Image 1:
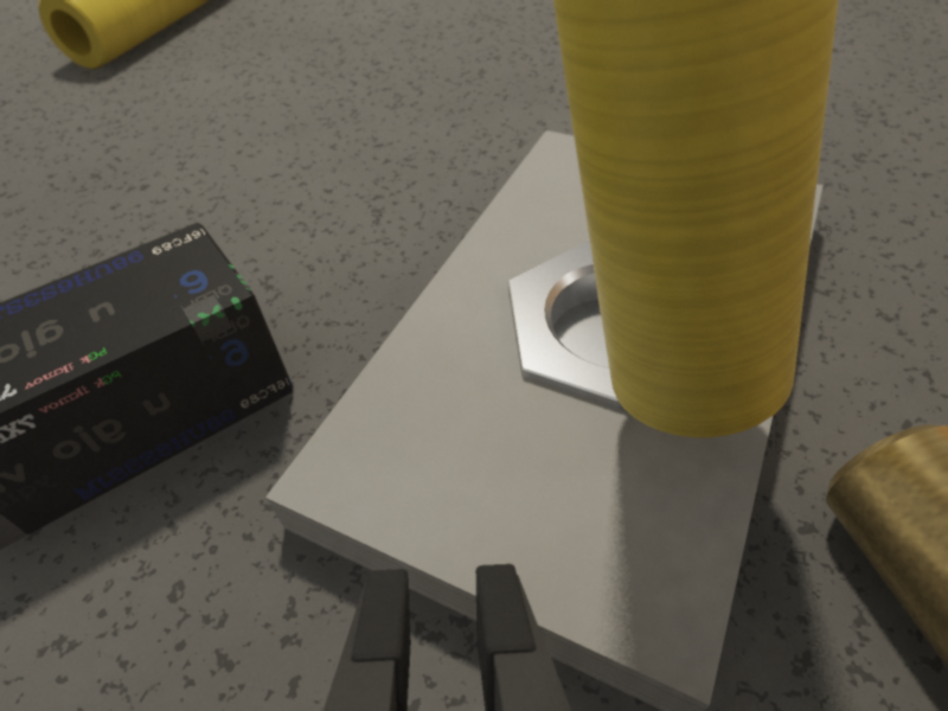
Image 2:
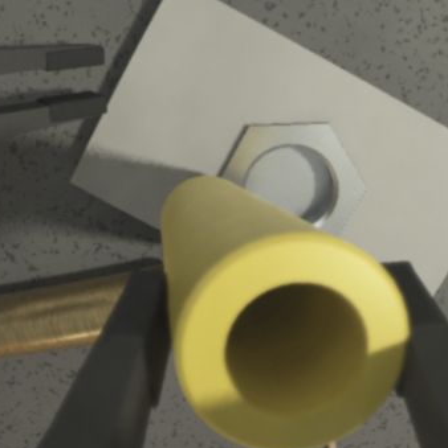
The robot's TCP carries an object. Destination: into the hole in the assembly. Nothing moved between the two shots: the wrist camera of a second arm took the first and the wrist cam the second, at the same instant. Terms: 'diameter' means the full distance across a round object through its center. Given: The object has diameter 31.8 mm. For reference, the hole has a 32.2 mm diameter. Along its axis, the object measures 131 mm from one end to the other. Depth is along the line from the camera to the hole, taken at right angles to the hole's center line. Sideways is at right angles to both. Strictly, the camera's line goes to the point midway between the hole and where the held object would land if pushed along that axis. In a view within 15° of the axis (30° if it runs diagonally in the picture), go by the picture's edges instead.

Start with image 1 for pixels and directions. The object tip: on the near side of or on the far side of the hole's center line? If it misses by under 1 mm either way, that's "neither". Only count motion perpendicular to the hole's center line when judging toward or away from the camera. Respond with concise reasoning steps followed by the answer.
Image 1: leading end at (697, 370), hole at (620, 311)
Image 2: leading end at (207, 221), hole at (290, 191)
Let g be the gap along the axis, d the offset away from image 1's camera, and s the offset to the right in image 1
s ≈ 17.6 mm
In image 1 it looks -8.5 mm out along the axis: 0.72 g + 0.69 d - 0.06 s = -8.5
In image 2 it looks -30.1 mm across the axis (right is positive): 0.74 d - 0.67 s = -30.1
Solving: g = 13.4 mm, d = -24.7 mm
Final answer: Near side
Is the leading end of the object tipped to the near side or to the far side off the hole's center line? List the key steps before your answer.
If it were straight, the object would be seen about 42° from end-on
It's seen about 45° from end-on
Its back end leans 45 - 42 = 3° to the far side, so its leading end points to the near side
Final answer: Near side
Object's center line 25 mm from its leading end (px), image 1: (695, 259)
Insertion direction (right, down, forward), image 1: [0.05, 0.66, 0.75]
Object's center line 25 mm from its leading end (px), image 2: (214, 232)
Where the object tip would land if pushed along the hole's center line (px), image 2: (208, 209)
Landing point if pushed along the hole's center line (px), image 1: (683, 413)
